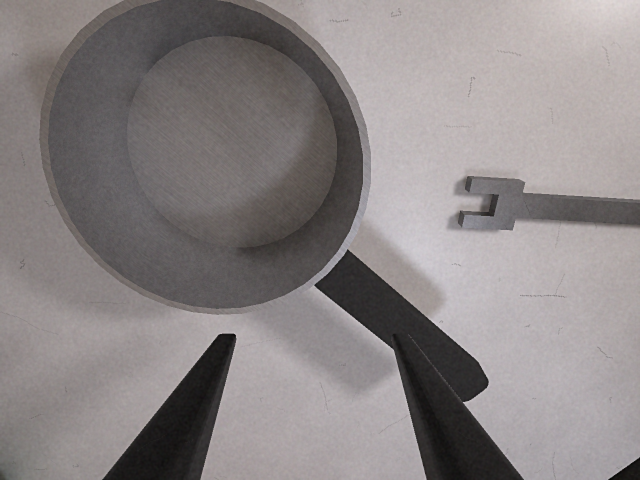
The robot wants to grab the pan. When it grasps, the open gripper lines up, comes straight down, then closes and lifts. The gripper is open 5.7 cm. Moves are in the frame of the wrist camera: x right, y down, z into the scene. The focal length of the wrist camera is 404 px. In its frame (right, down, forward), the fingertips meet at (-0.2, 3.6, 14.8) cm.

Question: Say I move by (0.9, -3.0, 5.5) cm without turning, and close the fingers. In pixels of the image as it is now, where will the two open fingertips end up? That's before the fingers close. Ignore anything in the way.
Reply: (277, 252) and (391, 252)

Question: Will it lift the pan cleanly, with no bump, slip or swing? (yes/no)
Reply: no

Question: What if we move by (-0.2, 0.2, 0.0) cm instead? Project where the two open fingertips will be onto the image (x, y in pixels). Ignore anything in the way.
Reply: (231, 343) and (387, 343)

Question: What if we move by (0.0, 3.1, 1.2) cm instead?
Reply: (242, 408) and (386, 407)
